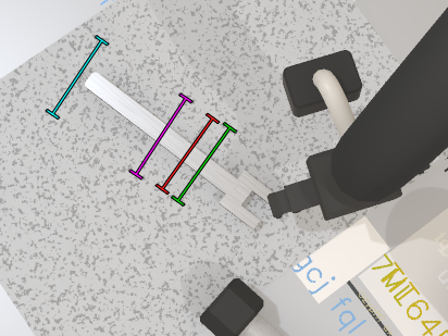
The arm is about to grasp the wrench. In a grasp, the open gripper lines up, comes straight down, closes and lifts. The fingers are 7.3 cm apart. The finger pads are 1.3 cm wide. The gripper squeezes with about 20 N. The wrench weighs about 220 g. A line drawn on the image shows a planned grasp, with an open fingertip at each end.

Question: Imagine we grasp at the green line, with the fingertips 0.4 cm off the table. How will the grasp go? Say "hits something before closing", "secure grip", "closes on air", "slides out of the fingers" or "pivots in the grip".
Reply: secure grip
